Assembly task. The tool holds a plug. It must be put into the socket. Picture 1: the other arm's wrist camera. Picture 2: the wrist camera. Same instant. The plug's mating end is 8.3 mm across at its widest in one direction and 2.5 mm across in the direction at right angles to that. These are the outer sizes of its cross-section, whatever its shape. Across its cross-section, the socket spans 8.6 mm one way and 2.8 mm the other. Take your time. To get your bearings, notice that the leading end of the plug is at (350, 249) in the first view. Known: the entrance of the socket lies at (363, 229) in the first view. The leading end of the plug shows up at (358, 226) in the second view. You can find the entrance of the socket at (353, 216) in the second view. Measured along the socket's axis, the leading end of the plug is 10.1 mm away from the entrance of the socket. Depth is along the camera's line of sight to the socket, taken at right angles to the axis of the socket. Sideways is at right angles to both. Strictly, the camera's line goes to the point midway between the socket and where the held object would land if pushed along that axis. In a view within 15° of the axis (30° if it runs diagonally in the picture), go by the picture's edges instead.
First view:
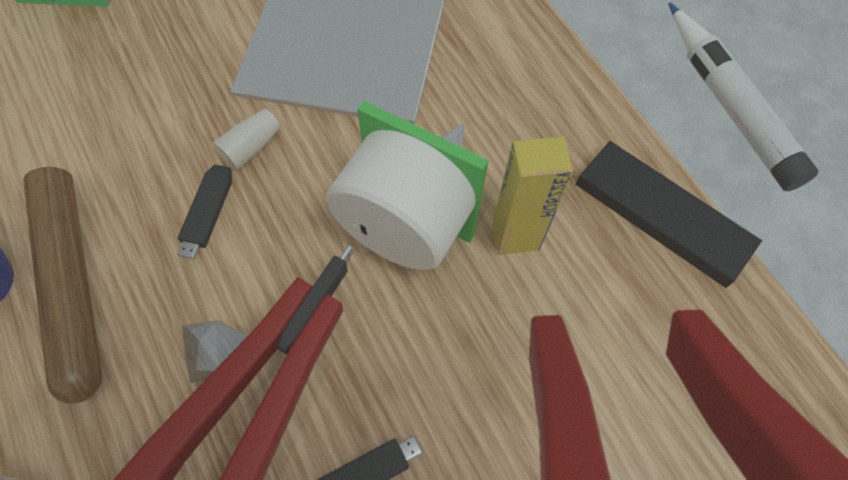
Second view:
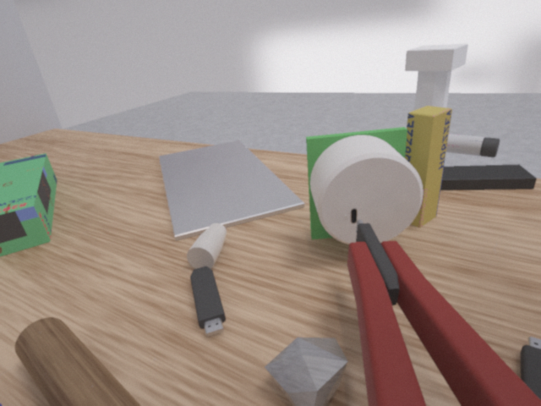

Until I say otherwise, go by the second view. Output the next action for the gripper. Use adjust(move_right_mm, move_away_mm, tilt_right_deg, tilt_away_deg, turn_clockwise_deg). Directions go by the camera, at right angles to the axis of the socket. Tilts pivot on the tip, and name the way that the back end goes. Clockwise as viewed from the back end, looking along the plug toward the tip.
adjust(0.0, 0.0, 0, -1, -4)
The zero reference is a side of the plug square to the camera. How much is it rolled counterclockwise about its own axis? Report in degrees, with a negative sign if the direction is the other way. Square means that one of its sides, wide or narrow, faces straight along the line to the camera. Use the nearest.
-26
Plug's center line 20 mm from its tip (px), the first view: (323, 289)
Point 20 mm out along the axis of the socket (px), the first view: (337, 268)
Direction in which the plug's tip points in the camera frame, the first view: [0.49, -0.79, 0.36]
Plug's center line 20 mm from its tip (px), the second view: (370, 250)
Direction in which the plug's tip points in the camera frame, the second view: [-0.02, -0.47, 0.88]
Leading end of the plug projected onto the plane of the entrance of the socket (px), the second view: (353, 216)
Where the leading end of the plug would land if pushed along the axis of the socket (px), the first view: (363, 229)
